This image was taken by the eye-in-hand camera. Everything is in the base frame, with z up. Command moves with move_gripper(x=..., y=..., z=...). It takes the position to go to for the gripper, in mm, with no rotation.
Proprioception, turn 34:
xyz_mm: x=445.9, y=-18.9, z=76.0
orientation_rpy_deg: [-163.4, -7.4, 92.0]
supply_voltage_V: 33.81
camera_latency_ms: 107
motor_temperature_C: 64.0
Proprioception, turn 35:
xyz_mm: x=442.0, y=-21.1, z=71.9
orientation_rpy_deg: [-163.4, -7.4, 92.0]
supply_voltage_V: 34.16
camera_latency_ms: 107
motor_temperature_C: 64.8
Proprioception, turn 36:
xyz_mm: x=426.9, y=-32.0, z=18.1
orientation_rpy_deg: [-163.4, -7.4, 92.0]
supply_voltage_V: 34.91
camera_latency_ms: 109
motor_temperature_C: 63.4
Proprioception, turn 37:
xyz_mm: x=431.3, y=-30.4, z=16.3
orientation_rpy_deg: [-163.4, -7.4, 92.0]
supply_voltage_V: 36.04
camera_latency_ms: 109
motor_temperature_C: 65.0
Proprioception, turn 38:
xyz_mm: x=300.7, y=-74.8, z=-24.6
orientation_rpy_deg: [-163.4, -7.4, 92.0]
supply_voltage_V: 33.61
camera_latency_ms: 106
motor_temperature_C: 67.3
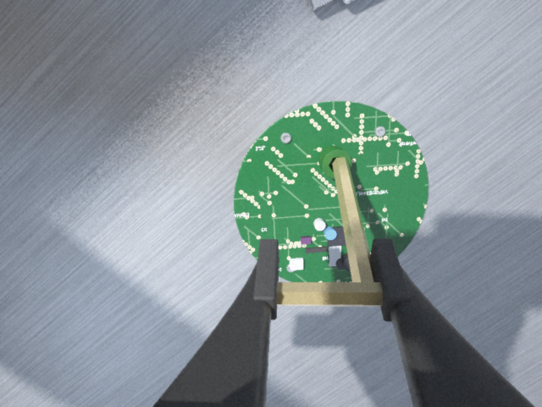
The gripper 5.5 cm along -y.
move_gripper(x=300.7, y=-129.8, z=-24.6)
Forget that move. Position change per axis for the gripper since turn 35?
x=-141.3, y=-53.7, z=-96.5
